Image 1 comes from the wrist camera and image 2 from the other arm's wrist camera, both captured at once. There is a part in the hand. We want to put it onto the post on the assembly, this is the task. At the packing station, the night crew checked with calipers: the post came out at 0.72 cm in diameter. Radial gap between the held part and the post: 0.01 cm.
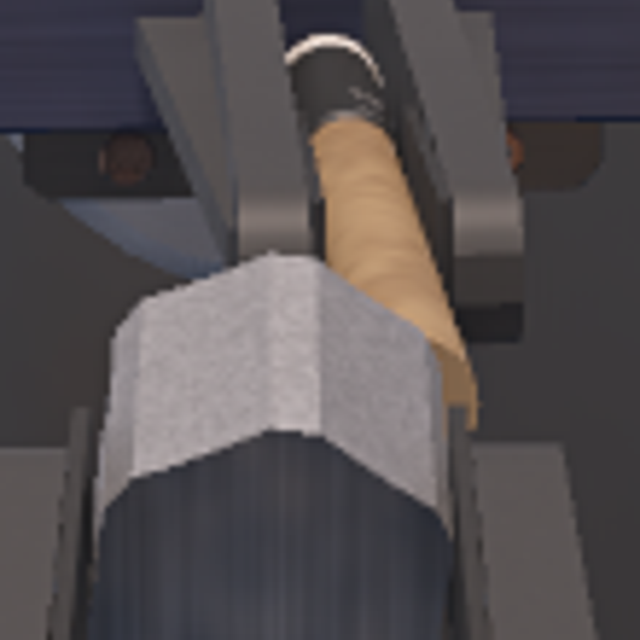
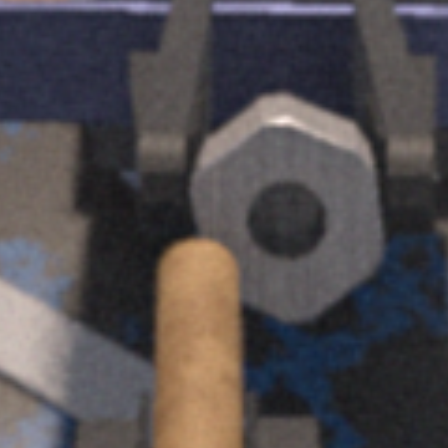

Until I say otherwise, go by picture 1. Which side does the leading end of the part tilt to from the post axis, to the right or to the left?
Right

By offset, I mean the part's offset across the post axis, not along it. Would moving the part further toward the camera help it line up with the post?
No

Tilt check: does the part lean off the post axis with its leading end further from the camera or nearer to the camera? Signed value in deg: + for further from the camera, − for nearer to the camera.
-19
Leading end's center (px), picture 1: (269, 403)
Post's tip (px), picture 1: (413, 404)
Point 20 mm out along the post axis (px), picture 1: (447, 528)
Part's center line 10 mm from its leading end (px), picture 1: (269, 530)
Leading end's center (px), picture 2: (287, 221)
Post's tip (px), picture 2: (198, 275)
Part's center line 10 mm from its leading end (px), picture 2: (286, 199)
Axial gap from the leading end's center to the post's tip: 5.7 mm
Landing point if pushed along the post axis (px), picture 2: (289, 256)
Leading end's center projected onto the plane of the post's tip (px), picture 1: (265, 372)
